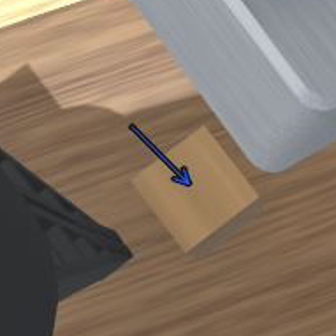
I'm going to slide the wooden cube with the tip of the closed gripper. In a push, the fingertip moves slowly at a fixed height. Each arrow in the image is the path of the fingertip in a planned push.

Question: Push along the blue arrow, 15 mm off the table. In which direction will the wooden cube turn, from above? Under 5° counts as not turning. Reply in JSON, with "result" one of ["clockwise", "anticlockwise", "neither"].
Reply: {"result": "neither"}
